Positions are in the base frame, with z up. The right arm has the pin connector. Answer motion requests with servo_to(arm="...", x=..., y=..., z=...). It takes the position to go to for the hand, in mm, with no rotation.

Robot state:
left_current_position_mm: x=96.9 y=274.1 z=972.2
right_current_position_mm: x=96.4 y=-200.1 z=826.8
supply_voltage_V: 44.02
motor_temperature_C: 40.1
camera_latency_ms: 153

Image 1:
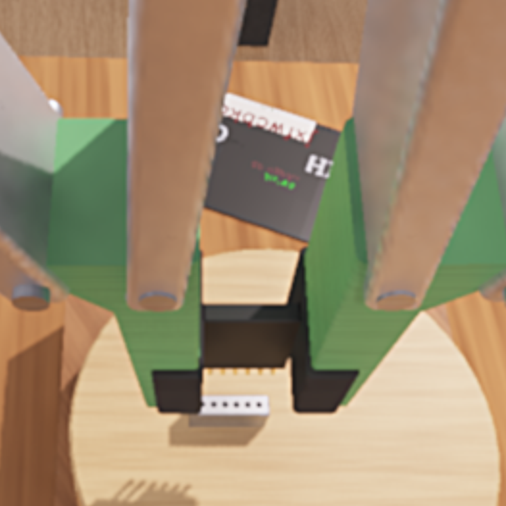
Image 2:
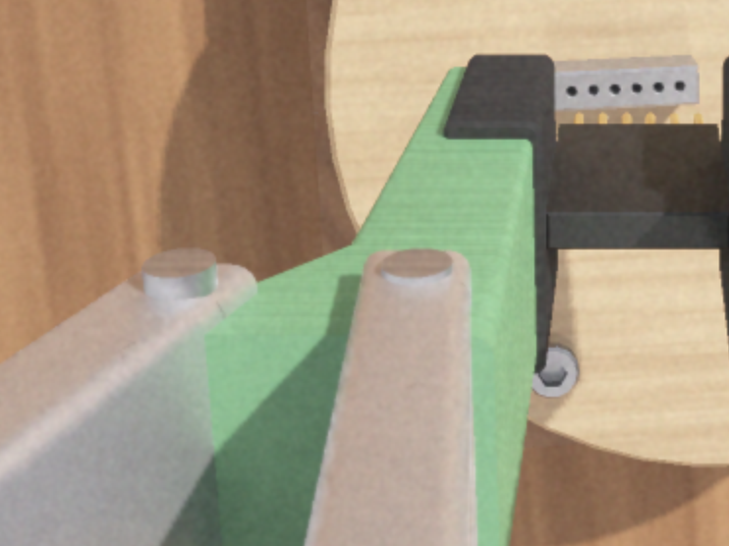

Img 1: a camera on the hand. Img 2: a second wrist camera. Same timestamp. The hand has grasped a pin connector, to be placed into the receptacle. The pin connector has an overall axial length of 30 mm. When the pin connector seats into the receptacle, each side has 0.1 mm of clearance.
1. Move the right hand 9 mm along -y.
servo_to(arm="right", x=96.4, y=-209.1, z=826.8)

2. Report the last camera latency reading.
153 ms
